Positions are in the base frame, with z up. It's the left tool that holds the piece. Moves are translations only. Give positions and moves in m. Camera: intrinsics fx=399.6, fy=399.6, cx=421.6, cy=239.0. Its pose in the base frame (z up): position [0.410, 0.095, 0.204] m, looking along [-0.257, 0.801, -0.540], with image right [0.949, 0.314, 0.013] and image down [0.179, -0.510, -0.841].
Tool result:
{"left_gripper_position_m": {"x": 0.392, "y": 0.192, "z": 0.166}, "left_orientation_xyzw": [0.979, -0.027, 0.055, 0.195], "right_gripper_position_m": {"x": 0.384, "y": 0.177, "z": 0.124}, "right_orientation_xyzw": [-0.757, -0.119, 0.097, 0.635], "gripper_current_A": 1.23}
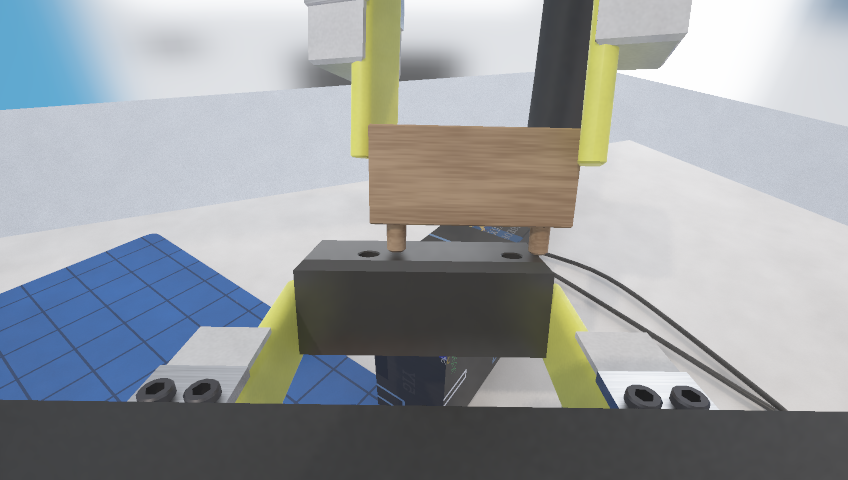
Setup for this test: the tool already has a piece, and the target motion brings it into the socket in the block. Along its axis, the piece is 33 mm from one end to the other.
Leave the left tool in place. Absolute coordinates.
{"x": 0.392, "y": 0.192, "z": 0.166}
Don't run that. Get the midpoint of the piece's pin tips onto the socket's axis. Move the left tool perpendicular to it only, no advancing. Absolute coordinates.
{"x": 0.385, "y": 0.189, "z": 0.166}
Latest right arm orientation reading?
[-0.757, -0.119, 0.097, 0.635]
